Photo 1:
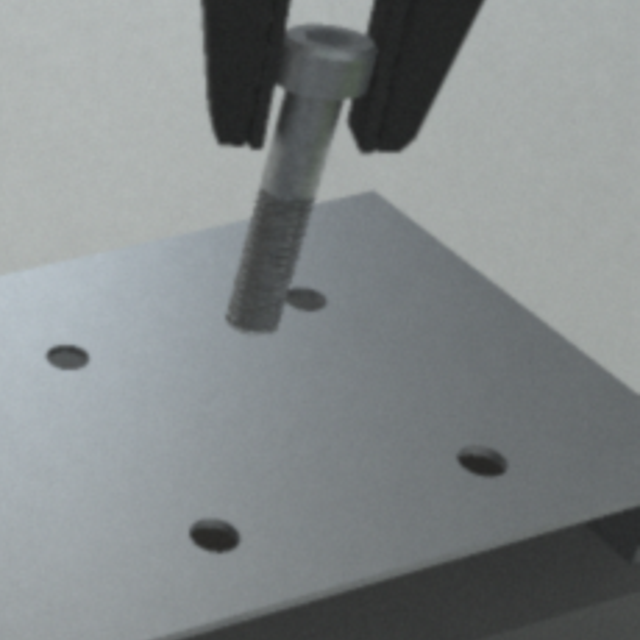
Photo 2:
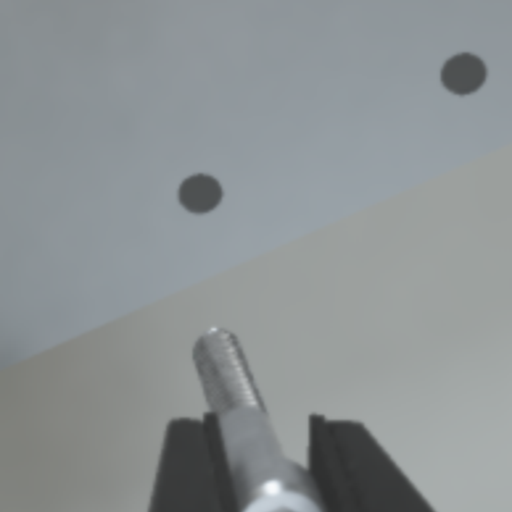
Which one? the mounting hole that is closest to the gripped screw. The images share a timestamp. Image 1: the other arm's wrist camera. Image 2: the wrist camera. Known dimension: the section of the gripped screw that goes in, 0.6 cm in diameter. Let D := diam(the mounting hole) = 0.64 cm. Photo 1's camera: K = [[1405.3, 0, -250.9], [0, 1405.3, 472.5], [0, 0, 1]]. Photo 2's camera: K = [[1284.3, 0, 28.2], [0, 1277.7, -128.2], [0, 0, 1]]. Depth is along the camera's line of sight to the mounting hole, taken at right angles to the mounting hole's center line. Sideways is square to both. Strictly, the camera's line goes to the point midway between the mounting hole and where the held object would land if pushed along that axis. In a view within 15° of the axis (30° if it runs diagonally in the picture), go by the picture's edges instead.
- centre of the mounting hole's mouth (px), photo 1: [214, 535]
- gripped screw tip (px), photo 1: [250, 323]
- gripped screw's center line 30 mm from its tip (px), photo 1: [323, 60]
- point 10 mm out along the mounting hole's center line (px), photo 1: [228, 477]
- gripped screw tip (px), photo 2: [216, 350]
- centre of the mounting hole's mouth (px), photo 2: [200, 193]
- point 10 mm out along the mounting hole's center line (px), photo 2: [208, 230]
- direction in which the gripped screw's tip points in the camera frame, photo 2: [-0.04, -0.15, 0.99]
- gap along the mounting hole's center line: 34.3 mm
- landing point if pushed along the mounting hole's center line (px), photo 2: [186, 202]
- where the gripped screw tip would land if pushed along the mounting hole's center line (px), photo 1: [200, 541]
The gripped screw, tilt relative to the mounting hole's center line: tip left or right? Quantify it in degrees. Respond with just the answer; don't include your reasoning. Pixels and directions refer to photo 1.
left, 2°
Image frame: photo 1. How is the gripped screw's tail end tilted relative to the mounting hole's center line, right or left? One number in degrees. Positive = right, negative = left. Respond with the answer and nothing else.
2
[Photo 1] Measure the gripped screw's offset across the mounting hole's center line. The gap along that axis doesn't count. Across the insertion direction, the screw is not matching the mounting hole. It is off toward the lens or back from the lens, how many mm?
Toward the lens, 1.8 mm.
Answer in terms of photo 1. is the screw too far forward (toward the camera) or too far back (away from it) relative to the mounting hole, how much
too far forward, 1.8 mm
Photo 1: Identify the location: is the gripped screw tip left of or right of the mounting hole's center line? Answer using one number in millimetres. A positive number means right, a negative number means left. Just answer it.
-1.5
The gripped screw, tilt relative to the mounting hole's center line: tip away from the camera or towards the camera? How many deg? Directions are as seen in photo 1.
towards, 7°
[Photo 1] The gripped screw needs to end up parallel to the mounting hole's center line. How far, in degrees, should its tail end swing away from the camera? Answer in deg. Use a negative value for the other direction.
-7
